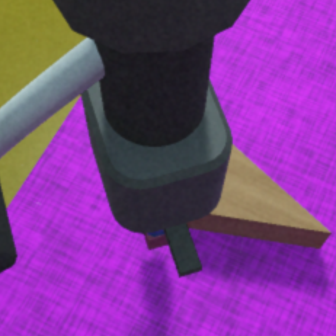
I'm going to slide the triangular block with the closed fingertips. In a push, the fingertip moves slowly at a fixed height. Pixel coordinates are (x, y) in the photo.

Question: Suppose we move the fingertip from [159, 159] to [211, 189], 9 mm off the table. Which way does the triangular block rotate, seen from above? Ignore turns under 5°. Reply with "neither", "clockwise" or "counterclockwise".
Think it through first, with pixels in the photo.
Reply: In the photo, it goes mostly right.
The center of mass is at [240, 200]. Projected to the push's height, it's at [239, 204].
The push's line passes through the center of mass.
Pushing right, through the center of mass, slides it with almost no turn.
Answer: neither
